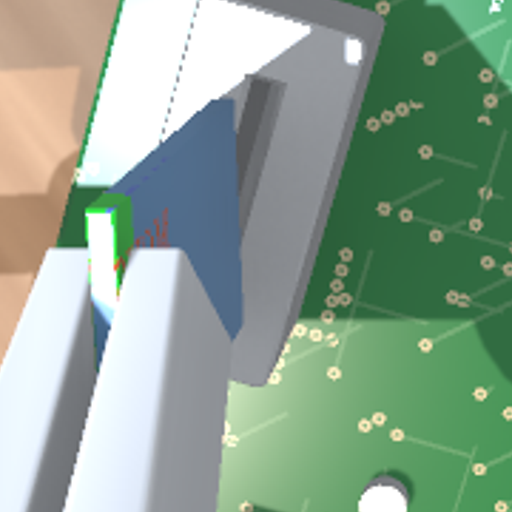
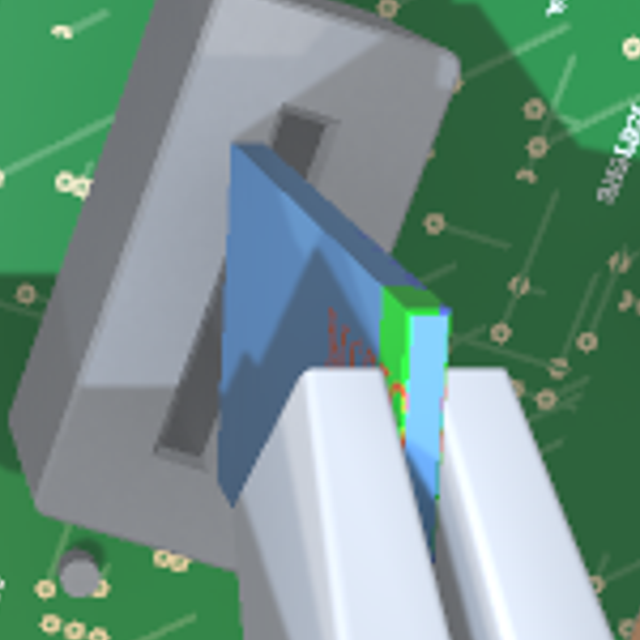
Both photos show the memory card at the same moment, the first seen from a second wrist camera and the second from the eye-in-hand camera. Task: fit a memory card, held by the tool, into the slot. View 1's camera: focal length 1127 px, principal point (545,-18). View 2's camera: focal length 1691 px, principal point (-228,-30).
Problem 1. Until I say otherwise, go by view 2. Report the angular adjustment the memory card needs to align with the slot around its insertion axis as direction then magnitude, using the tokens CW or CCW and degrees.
CW 17
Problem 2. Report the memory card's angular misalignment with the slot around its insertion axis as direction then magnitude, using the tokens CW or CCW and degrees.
CCW 17
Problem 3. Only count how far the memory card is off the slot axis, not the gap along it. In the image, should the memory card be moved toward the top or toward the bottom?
Top
